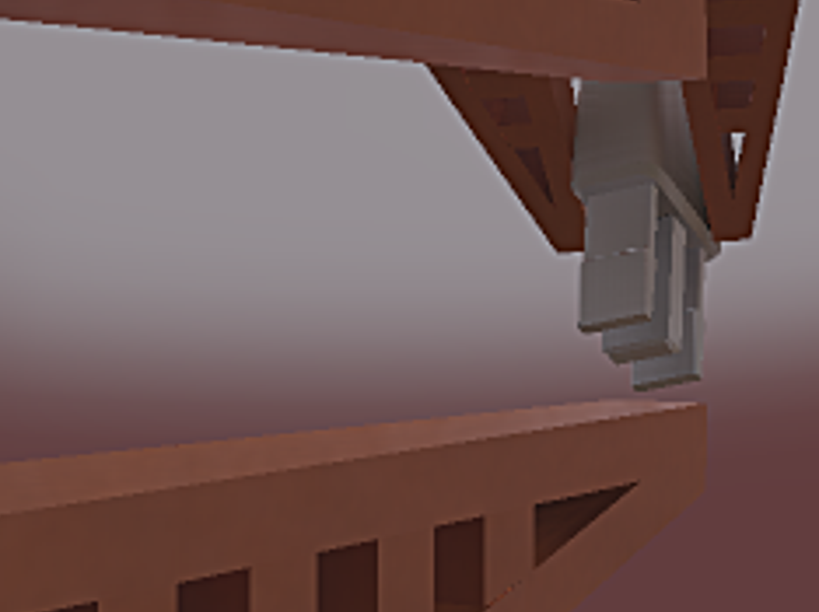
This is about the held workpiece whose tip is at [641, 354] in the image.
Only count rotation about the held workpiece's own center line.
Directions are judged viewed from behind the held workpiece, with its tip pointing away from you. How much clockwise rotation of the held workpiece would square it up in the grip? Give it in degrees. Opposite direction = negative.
-13
